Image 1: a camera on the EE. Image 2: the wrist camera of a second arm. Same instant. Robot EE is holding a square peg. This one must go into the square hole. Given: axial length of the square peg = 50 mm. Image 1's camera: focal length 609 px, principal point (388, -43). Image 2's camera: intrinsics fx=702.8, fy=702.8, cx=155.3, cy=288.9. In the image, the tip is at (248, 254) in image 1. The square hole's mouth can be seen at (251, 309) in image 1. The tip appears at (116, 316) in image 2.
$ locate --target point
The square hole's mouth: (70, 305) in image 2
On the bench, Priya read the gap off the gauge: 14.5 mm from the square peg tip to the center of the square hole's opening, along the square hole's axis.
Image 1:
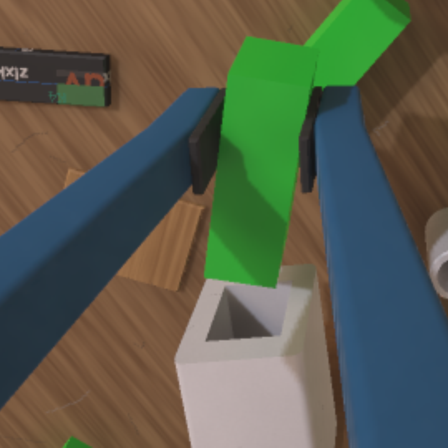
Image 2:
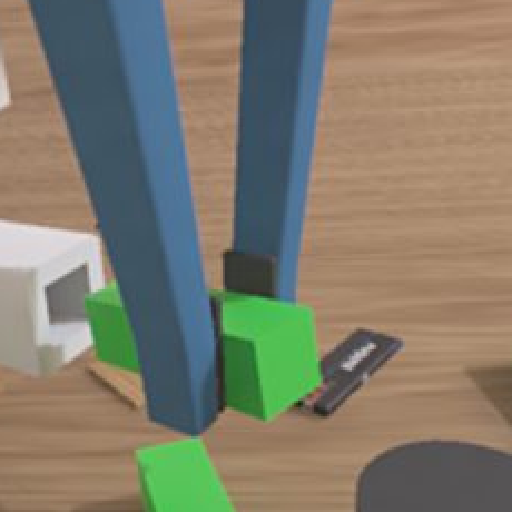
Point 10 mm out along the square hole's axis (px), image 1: (245, 271)
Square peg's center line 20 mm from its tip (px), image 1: (258, 182)
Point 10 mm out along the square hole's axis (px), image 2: (104, 312)
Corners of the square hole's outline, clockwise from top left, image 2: (43, 286), (87, 261), (95, 321), (53, 350)
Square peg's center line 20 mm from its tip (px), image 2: (175, 332)
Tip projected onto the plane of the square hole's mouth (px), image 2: (66, 305)
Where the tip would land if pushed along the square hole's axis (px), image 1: (256, 310)
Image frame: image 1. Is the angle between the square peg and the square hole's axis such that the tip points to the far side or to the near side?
Far side
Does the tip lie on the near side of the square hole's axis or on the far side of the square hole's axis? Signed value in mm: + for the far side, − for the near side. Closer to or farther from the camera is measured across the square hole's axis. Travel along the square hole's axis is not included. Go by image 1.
-0.9
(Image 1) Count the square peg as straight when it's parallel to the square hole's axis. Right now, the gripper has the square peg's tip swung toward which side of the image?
Left
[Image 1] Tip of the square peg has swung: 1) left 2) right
1
